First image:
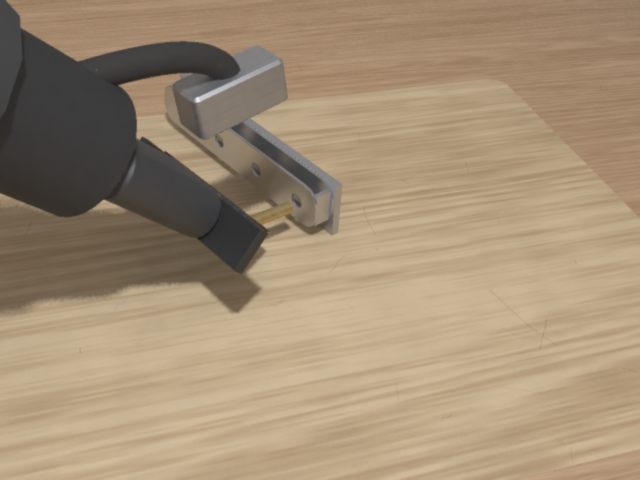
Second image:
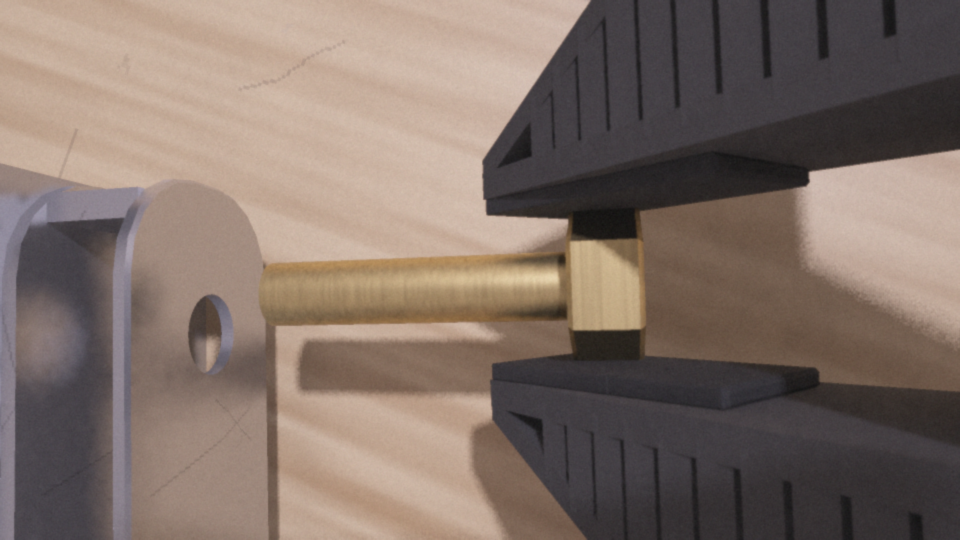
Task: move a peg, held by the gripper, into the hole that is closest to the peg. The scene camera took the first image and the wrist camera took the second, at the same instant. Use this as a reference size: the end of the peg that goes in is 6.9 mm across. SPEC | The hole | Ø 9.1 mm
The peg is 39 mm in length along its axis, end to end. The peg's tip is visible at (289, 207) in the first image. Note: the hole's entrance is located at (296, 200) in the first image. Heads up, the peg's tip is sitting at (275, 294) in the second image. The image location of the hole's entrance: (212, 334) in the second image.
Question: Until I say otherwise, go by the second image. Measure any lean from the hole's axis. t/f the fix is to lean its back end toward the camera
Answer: false

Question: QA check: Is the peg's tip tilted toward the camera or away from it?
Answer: The tip is tilted 2° away from the camera.

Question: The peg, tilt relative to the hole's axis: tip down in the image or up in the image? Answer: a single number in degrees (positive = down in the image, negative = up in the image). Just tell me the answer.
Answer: -1

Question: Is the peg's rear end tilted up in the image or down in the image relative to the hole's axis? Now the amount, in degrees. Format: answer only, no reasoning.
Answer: 1° down

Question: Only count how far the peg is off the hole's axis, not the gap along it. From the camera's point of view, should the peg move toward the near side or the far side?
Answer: Toward the far side.

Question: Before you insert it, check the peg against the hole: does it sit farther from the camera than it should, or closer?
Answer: Closer
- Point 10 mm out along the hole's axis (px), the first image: (282, 206)
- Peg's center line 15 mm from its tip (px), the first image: (267, 215)
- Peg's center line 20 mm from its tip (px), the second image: (453, 289)
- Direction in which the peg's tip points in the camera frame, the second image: [-0.98, 0.03, 0.19]
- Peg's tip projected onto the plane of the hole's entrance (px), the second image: (204, 297)
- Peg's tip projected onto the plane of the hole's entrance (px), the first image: (301, 202)

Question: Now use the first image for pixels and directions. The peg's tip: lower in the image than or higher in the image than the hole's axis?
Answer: Lower

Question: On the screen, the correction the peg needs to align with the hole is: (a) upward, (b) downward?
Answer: (a) upward
